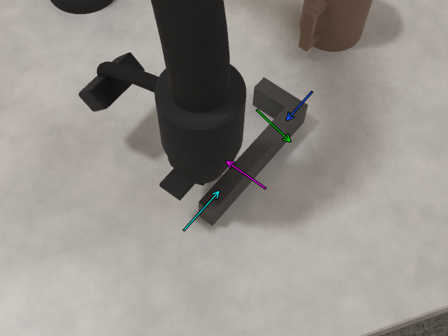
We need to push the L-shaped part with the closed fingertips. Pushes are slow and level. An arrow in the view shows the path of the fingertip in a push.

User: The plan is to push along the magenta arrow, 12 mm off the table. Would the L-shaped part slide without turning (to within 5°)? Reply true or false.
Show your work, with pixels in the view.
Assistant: The push goes from (265, 188) to (227, 161).
In the view, it goes mostly left.
The center of mass is at (258, 146).
The push's line passes below the center of mass.
Pushing left, below the center of mass, turns it clockwise.
Answer: false
